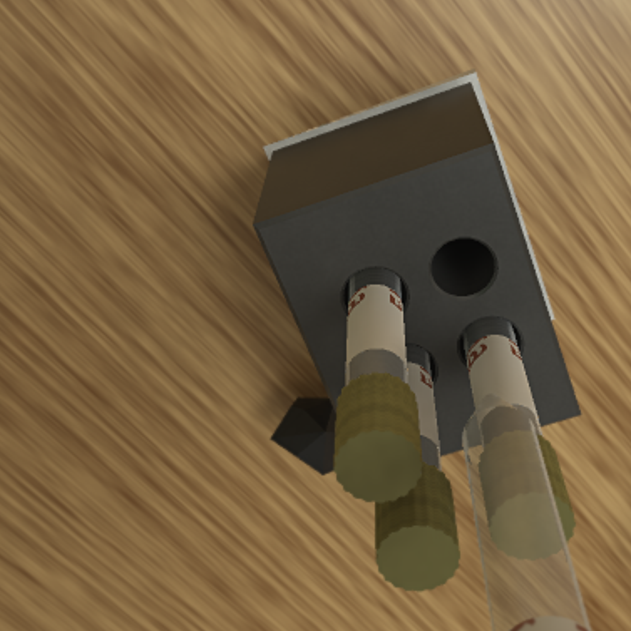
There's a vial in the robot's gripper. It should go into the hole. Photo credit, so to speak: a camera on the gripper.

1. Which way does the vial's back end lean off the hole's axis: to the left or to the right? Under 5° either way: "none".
none
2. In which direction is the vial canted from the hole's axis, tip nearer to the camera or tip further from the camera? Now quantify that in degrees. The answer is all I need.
0°
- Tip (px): (491, 401)
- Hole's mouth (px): (463, 268)
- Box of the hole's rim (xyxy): [431, 239, 495, 297]
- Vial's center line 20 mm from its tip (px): (511, 494)
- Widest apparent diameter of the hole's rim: 64 px
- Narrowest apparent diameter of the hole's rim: 57 px
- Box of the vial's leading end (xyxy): [482, 393, 499, 408]
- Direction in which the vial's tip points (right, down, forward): [0.00, -0.41, 0.91]
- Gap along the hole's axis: 42.3 mm
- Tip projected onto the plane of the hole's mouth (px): (463, 268)
